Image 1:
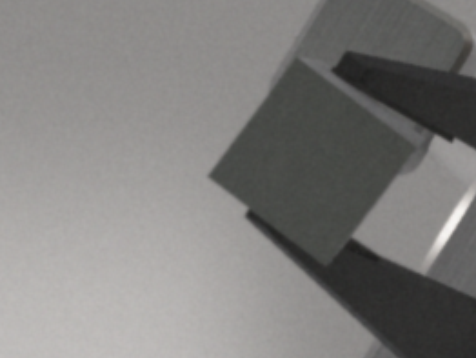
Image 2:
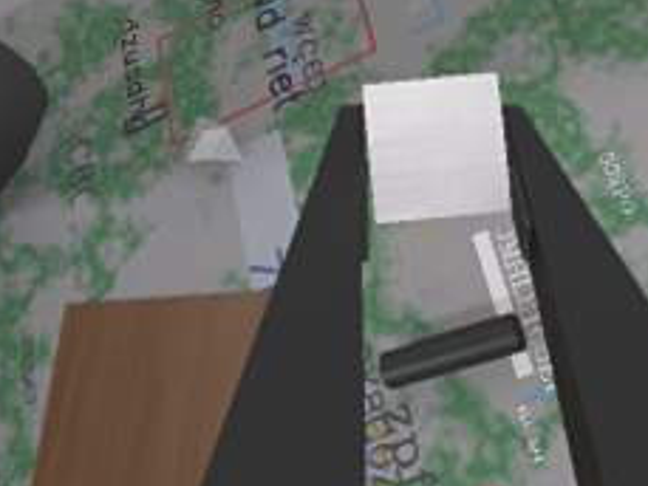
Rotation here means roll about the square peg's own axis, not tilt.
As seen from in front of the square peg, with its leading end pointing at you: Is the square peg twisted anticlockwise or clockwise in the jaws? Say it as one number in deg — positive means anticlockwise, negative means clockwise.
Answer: -5

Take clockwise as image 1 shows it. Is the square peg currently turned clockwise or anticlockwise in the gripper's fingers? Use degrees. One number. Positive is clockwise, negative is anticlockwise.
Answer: 5

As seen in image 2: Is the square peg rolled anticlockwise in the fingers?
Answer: Yes

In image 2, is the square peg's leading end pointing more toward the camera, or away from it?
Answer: Away
